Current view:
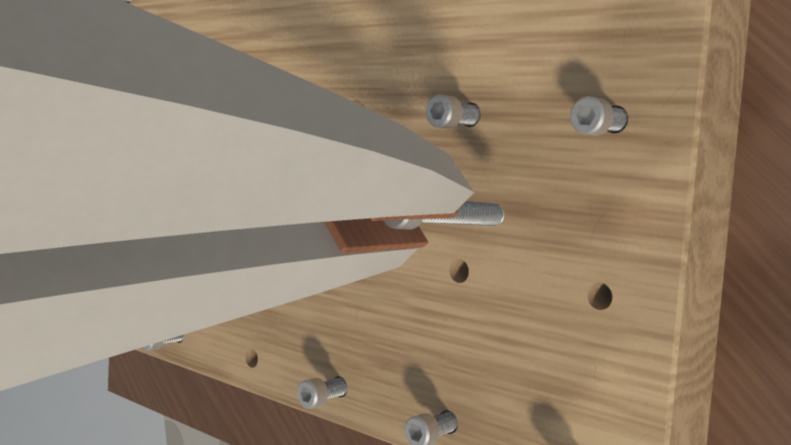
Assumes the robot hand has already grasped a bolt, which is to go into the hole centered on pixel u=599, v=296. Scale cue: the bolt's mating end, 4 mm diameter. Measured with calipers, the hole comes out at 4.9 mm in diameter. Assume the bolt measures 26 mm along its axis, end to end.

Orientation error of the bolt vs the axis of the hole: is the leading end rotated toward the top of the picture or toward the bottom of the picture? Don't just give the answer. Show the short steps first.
Leading end at (495, 214)
10 mm back along its center line: (459, 212)
If it were straight, that would be at (460, 216)
The difference has a component of 3.7 px toward the top of the picture
At about 6.14 px/mm, that's 3.7 / 6.14 = 0.6 mm
Its tail end leans asin(0.6 / 10) = 3° that way, so its leading end points toward the bottom of the picture
Final answer: down

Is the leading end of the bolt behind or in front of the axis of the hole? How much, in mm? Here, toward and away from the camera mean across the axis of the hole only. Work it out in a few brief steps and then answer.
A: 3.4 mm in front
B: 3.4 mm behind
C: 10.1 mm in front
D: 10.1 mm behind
Leading end at (495, 214), hole at (599, 296)
Gap along the axis ≈ 14.5 mm
Pushed straight in, it lands at (540, 213)
Its miss has a component of 49.6 px away from the viewer
Scale that way ≈ 4.92 px/mm
Offset = 49.6 / 4.92 = 10.1 mm
Final answer: D
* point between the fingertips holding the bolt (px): (430, 212)
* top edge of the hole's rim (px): (598, 282)
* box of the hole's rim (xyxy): [587, 282, 612, 310]
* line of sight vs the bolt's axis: 36°
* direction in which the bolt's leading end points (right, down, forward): [0.67, 0.03, 0.74]
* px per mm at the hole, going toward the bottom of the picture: 5.7
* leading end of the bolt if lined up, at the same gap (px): (557, 304)
